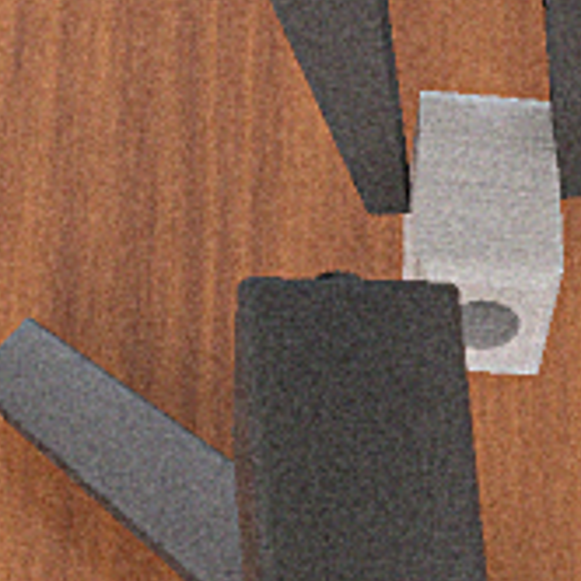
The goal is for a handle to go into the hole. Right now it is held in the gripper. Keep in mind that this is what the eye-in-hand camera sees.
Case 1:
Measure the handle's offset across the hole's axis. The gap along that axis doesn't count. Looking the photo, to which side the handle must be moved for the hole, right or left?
Right
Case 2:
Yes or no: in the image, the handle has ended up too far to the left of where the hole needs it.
Yes
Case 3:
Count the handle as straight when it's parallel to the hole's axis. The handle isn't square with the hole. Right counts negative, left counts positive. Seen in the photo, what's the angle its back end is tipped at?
-6°
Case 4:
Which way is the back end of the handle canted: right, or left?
It's canted right.
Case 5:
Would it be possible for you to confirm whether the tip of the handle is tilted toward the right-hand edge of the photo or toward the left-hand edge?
It is tilted toward the left-hand edge.
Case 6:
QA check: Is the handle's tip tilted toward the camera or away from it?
The tip is tilted 10° away from the camera.
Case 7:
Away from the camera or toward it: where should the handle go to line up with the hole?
Away from it
